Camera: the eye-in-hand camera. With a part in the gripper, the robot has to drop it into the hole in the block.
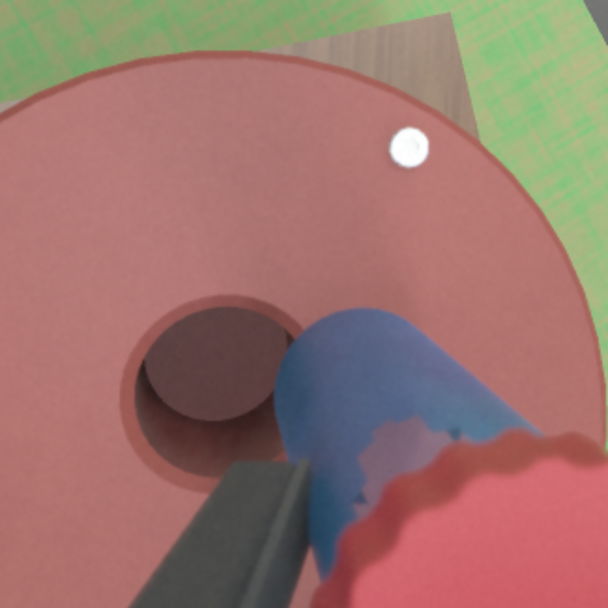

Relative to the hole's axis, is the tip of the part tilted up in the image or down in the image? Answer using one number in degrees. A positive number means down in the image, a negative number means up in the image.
-1
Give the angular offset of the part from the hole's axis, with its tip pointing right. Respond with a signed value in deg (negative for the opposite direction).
1
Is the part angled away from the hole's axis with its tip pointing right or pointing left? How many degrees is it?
right, 1 degree
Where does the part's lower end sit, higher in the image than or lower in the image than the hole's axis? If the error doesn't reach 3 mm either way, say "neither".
neither
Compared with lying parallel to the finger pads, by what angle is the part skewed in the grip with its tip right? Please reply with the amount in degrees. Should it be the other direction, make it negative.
-16
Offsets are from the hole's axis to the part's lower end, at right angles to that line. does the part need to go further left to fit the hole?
yes
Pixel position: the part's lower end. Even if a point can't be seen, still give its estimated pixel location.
(359, 390)
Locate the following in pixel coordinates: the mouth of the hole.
(224, 394)
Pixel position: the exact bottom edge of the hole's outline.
(224, 480)
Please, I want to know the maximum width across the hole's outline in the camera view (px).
181 px
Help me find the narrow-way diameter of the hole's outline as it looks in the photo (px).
169 px
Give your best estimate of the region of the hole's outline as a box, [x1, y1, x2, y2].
[134, 308, 311, 480]
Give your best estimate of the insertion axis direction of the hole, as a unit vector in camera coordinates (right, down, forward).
[-0.29, 0.02, 0.96]
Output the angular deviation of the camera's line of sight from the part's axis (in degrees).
13 degrees
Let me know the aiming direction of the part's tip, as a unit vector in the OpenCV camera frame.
[-0.28, 0.00, 0.96]
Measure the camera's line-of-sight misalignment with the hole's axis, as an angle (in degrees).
9 degrees
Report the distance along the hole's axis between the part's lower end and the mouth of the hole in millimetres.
Hard to tell from nearly end-on: about 0 to 11 mm. A look from the side would settle it.
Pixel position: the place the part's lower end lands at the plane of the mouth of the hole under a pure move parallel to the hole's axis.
(354, 384)
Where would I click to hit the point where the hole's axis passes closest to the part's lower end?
(225, 400)
